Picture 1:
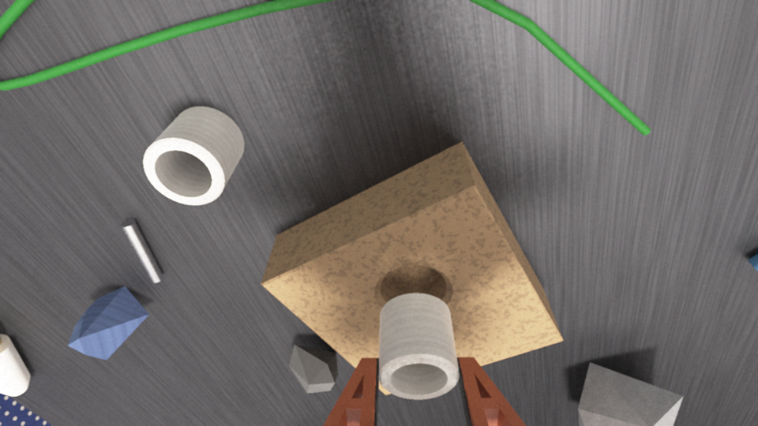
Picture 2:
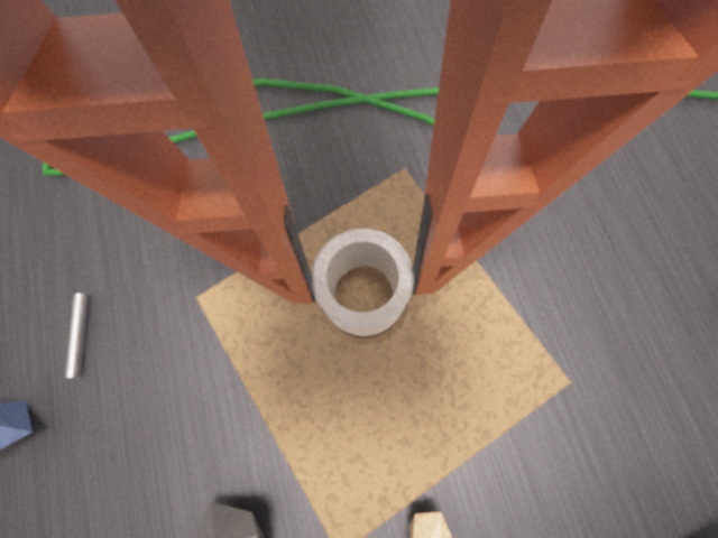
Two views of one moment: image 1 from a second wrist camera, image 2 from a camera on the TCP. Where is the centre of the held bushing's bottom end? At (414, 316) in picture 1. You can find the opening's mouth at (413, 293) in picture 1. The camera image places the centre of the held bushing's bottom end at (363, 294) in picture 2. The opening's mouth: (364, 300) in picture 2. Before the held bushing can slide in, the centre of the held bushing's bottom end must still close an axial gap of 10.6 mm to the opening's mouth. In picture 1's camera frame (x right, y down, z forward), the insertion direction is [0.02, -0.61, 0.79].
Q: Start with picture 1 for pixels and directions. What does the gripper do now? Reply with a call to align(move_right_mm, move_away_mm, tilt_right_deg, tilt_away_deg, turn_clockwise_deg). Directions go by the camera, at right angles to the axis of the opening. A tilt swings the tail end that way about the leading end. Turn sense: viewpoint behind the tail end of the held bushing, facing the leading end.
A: align(0.0, -0.1, 0, 0, 0)
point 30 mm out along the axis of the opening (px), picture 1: (418, 367)
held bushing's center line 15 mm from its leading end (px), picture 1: (417, 355)
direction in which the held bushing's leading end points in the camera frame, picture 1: [0.02, -0.61, 0.79]
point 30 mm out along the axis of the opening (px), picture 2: (362, 279)
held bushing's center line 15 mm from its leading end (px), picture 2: (363, 283)
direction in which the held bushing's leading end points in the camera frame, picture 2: [0.03, 0.25, 0.97]
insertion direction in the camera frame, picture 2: [0.03, 0.25, 0.97]
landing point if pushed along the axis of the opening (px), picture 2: (364, 300)
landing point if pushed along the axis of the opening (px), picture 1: (413, 293)

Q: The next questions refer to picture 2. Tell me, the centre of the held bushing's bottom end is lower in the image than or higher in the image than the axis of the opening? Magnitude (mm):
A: 0.1 mm lower
